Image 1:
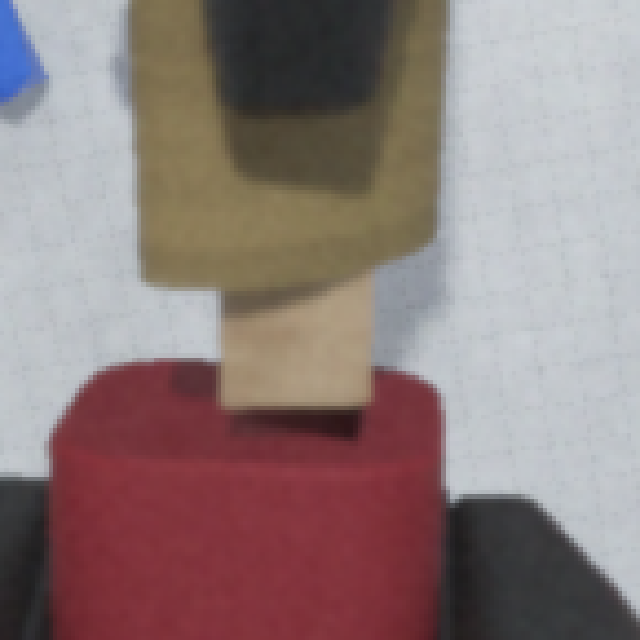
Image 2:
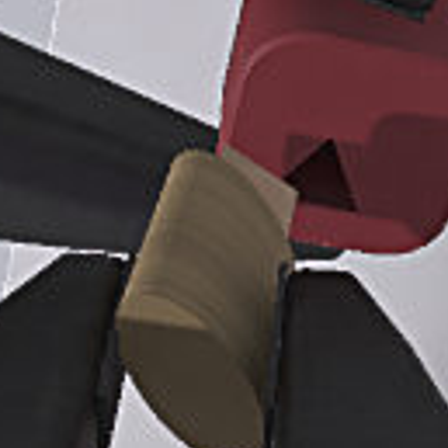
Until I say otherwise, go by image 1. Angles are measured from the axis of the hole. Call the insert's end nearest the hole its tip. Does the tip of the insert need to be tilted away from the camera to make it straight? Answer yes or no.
no
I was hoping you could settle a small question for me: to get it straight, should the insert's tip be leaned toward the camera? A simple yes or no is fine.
Yes
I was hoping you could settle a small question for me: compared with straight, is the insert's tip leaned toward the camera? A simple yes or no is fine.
No
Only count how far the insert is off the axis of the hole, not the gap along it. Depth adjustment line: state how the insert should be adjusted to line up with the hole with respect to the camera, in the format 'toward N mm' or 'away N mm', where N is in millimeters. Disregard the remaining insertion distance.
away 8.2 mm
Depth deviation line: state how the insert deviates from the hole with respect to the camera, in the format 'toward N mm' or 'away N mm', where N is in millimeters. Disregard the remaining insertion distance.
toward 8.2 mm
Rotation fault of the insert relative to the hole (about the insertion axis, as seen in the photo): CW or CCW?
CCW
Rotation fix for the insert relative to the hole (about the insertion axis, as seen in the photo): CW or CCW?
CW
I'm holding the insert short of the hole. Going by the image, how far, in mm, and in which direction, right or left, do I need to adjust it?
1.6 mm, right
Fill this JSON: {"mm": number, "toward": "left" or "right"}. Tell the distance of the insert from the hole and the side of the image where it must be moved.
{"mm": 1.6, "toward": "right"}
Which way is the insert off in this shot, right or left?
It's off to the left.
